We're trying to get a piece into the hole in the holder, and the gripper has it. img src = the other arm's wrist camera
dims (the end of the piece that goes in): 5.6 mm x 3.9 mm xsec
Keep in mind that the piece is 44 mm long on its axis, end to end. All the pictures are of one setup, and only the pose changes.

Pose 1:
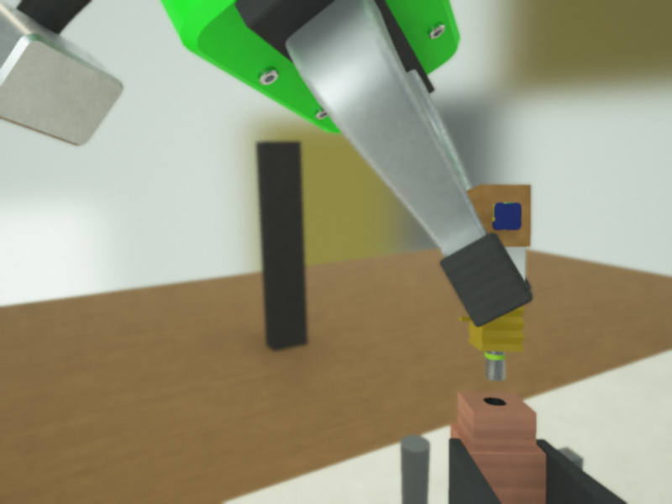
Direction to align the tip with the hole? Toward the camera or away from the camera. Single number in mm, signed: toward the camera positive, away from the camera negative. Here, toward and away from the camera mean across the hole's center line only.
0.2
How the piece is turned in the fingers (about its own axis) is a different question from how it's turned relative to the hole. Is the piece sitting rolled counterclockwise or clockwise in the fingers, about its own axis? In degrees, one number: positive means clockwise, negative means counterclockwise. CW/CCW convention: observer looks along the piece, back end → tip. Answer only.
-21
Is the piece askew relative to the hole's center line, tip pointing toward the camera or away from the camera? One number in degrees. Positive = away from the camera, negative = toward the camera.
0
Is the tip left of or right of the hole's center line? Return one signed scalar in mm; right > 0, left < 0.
-0.1
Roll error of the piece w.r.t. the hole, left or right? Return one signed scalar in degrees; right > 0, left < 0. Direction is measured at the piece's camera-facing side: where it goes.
1
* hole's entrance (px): (494, 401)
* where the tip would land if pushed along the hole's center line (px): (494, 401)

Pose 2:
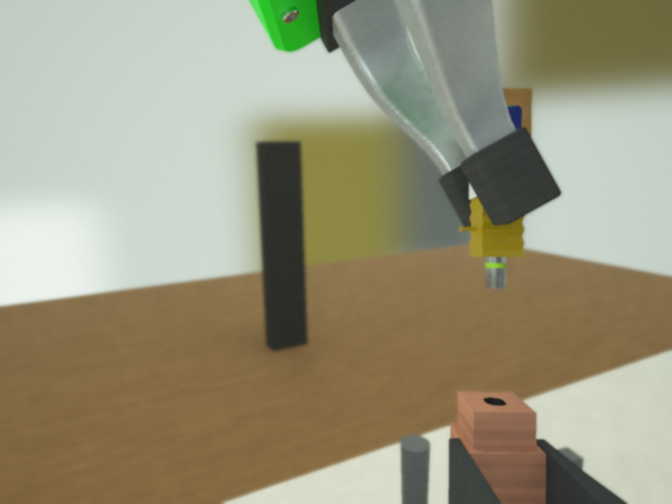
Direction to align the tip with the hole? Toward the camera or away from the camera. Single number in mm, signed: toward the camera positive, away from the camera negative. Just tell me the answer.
0.2
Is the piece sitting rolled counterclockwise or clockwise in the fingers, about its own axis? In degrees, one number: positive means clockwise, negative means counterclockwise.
0
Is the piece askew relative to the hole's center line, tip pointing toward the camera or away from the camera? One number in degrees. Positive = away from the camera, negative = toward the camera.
0
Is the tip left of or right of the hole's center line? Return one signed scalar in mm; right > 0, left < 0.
-0.1
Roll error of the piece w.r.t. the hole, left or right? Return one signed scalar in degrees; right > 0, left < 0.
0
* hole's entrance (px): (494, 401)
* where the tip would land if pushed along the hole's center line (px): (494, 401)

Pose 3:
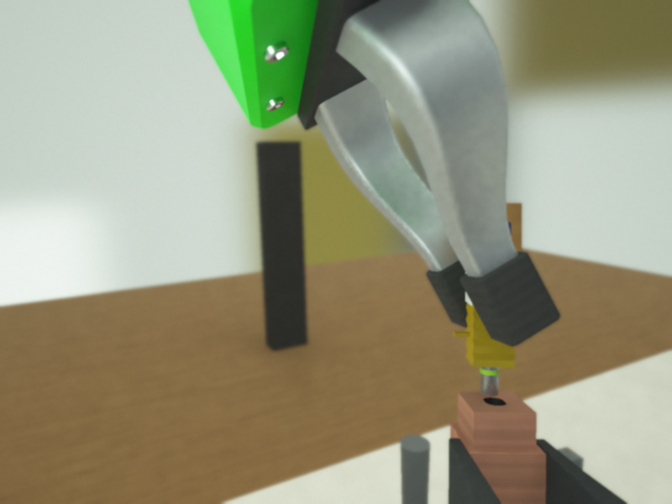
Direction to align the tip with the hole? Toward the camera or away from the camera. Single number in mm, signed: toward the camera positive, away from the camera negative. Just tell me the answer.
1.4
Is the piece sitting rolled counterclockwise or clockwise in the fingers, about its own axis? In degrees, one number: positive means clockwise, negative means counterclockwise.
14
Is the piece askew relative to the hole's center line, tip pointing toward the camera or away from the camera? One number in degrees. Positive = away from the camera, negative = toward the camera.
0
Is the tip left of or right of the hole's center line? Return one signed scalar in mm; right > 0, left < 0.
-1.3
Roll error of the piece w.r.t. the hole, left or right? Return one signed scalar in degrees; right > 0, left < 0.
-6
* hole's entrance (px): (494, 401)
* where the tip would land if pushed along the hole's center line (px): (489, 399)

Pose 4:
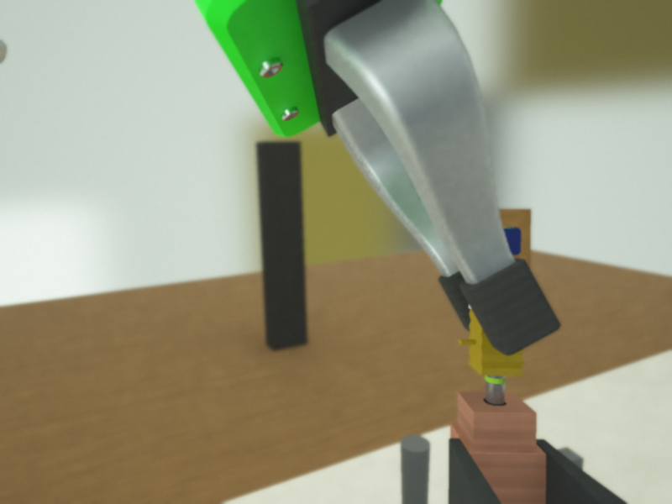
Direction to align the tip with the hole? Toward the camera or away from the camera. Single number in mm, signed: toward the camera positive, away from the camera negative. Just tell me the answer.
0.0
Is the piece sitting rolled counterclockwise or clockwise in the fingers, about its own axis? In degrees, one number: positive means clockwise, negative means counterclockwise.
0
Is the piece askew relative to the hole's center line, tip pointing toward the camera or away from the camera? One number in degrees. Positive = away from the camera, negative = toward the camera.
0
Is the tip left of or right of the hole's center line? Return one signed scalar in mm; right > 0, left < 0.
0.0
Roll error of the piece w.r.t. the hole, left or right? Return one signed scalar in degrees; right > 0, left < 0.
0
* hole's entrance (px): (494, 401)
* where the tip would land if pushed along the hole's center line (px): (494, 401)

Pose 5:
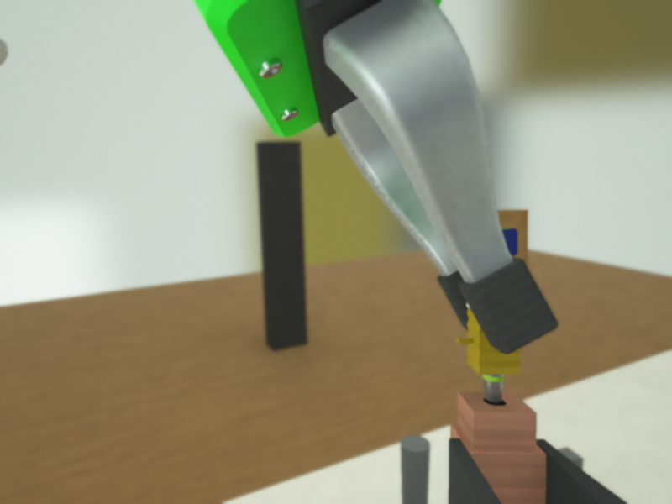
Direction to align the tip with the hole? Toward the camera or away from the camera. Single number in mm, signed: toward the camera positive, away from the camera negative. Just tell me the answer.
1.9
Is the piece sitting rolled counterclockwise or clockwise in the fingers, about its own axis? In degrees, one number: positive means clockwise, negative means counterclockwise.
0
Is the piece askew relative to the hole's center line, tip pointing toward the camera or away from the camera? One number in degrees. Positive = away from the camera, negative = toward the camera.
2
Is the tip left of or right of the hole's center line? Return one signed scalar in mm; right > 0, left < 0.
-0.5
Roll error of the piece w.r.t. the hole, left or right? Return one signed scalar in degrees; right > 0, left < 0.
0
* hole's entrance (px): (494, 401)
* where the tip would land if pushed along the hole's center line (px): (492, 399)

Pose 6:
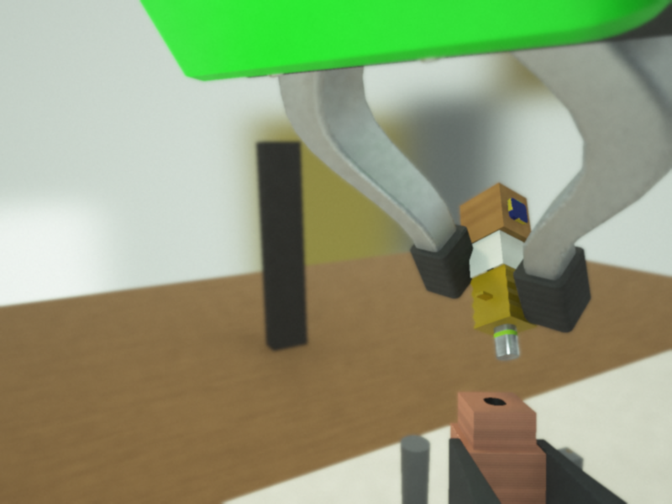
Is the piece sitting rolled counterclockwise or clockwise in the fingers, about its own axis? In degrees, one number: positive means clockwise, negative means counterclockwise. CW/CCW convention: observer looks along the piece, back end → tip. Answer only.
20
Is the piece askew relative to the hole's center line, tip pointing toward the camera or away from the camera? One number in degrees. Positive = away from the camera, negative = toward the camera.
-30
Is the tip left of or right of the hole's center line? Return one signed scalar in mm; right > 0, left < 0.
2.8
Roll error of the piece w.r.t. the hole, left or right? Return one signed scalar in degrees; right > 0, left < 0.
33
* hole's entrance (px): (494, 401)
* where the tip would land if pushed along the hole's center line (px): (507, 402)

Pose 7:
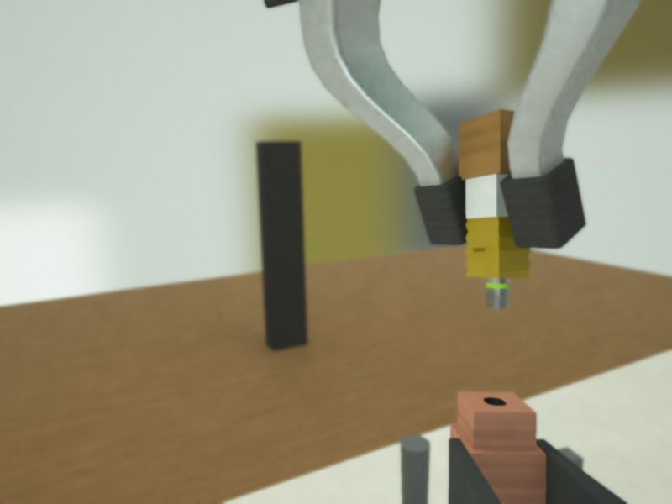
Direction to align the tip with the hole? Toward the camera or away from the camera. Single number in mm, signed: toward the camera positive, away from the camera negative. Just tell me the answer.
1.3
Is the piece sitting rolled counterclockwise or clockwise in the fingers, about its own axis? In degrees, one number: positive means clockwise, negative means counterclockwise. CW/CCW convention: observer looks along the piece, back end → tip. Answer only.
13
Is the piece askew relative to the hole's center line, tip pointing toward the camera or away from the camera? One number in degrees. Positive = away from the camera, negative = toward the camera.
1
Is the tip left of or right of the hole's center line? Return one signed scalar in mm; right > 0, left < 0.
0.5
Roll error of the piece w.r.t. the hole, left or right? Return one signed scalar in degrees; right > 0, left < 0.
26
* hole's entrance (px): (494, 401)
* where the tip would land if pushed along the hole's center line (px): (496, 400)

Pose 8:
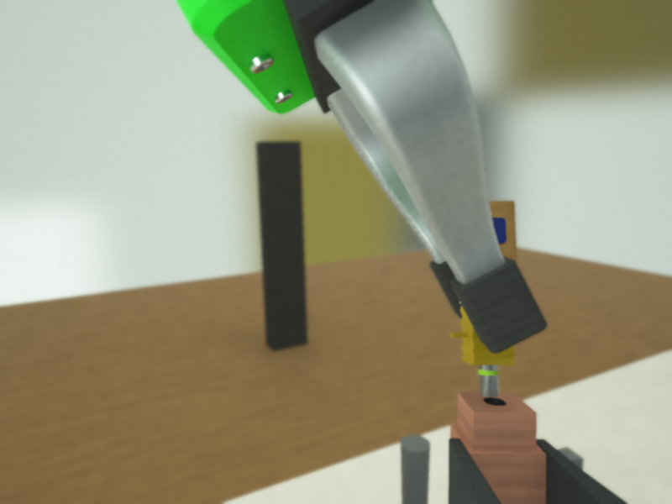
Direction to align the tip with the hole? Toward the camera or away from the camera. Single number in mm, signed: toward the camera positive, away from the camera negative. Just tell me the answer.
-1.6
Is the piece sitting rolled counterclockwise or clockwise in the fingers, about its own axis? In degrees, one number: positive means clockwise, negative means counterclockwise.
0
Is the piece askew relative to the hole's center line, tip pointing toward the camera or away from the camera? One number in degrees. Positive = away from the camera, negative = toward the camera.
-7
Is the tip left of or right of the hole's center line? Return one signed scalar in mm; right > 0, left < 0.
-1.3
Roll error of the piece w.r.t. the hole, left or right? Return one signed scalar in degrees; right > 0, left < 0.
0
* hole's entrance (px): (494, 401)
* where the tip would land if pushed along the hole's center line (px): (488, 403)
